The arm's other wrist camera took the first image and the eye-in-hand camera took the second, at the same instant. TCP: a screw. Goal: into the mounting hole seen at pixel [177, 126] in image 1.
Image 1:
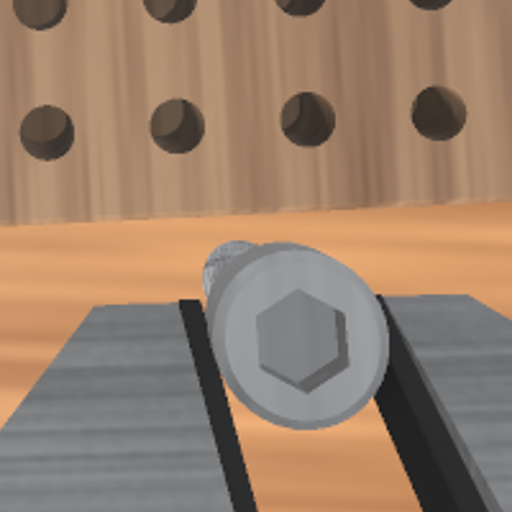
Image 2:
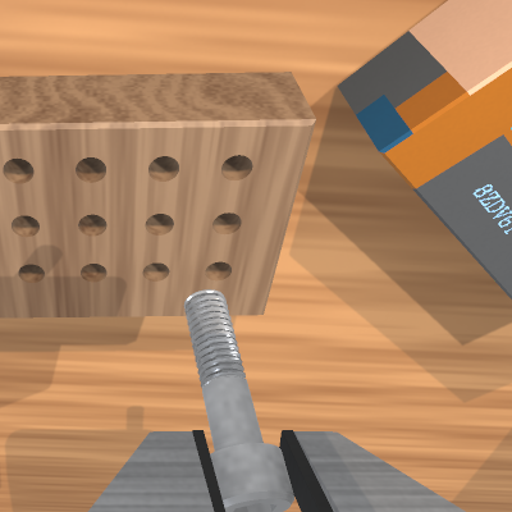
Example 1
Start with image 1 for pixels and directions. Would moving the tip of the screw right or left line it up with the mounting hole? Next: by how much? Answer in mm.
right, 1.4 mm
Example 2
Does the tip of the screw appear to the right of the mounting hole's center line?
no
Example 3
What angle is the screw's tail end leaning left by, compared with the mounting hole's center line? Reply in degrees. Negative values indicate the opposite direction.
+5
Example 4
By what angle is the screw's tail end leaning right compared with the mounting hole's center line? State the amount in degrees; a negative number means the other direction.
-5
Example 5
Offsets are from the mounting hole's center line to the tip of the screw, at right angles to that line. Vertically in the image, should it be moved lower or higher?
Higher
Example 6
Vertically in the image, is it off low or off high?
Low
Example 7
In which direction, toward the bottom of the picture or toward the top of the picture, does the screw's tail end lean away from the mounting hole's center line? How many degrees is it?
up, 7 degrees
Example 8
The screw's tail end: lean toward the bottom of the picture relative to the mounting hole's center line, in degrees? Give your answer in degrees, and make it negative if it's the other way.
-7
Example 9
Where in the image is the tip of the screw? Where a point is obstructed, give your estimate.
x=240, y=278
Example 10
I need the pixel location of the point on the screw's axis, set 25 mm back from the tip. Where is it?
x=292, y=331
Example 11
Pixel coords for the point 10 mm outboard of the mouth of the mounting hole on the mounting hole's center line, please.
x=191, y=138
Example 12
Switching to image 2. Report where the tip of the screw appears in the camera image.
x=204, y=300
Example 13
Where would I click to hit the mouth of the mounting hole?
x=163, y=169
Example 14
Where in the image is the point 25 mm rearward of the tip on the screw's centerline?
x=246, y=480
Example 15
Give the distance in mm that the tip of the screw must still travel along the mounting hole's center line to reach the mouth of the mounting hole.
41.5 mm
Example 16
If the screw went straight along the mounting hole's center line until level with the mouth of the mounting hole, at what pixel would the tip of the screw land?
x=175, y=141
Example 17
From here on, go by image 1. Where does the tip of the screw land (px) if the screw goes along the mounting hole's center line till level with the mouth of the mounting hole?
x=165, y=185
